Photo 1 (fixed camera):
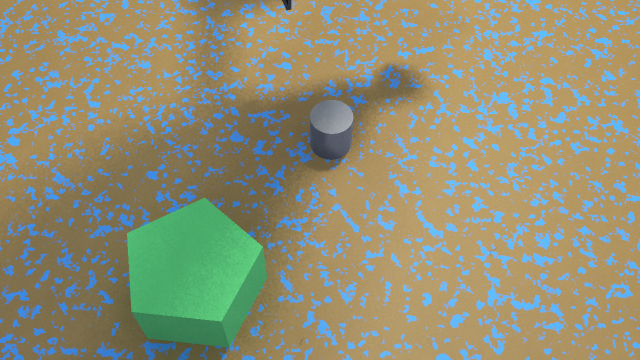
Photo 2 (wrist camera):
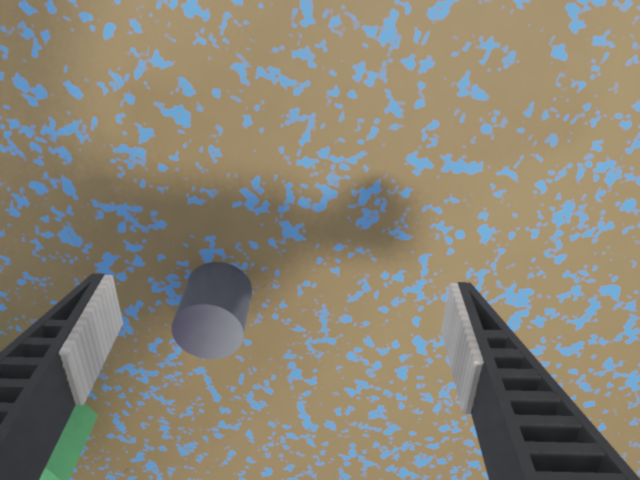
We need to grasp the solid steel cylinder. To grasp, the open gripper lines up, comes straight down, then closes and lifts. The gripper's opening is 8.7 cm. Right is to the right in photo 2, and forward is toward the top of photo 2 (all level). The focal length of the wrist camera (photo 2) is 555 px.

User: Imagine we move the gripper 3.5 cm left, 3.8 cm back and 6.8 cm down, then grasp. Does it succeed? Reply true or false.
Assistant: false

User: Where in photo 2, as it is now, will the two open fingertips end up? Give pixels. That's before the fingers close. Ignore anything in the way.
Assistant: (104, 269) and (318, 274)

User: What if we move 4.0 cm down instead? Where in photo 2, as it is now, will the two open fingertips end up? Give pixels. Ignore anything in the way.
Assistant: (157, 224) and (423, 230)

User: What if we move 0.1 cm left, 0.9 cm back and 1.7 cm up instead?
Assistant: (100, 368) and (450, 376)
